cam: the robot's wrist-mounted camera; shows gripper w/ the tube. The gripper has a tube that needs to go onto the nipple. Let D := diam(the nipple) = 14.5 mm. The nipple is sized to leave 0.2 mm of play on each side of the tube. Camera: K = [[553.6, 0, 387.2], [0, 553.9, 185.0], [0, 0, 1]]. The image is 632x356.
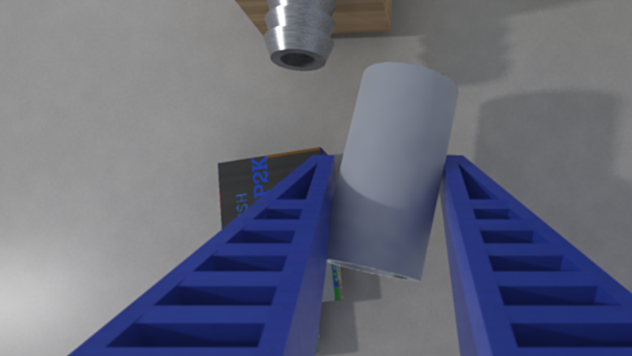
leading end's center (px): (411, 83)
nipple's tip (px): (298, 60)
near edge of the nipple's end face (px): (295, 48)
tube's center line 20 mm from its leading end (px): (390, 177)
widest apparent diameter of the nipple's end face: 56 px
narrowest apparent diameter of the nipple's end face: 22 px
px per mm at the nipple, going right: 4.9
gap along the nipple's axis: 4.3 mm
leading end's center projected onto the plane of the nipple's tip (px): (411, 63)
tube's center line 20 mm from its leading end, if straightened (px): (409, 180)
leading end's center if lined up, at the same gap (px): (297, 80)
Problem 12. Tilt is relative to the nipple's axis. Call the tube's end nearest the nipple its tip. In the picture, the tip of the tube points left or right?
right
